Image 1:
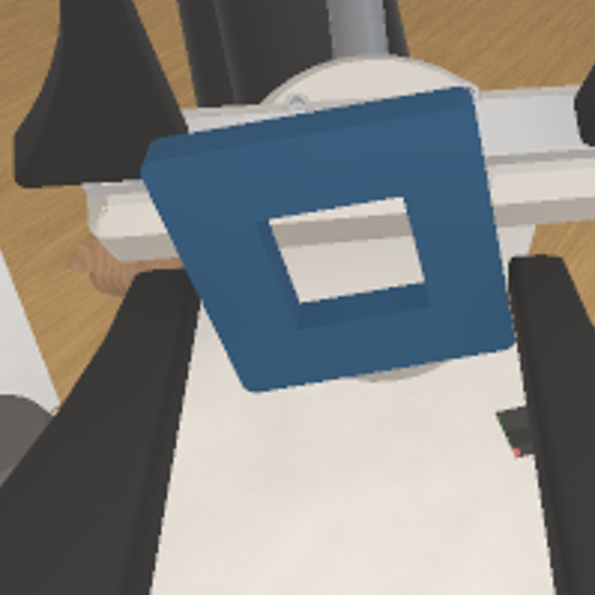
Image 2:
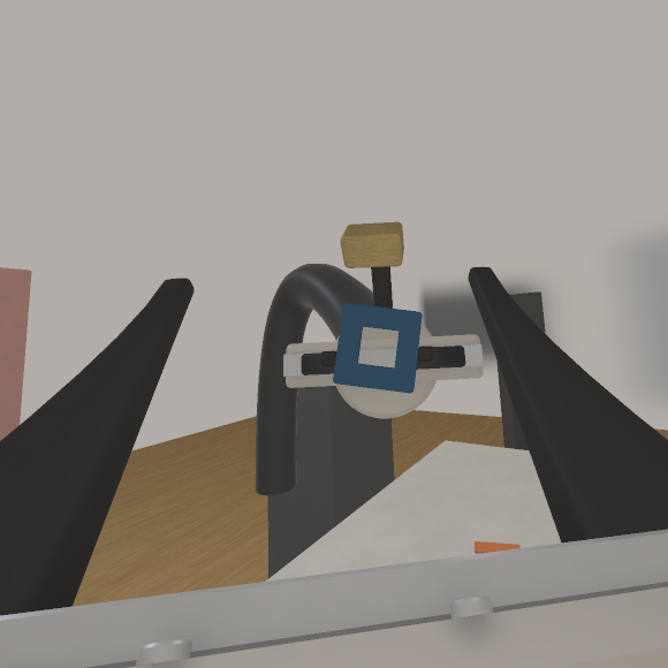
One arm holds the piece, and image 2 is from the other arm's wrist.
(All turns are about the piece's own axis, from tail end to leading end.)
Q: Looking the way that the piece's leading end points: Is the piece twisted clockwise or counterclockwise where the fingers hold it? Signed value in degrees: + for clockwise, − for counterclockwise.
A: -10

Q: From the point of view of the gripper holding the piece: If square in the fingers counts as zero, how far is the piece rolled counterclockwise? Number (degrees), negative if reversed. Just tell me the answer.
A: 10
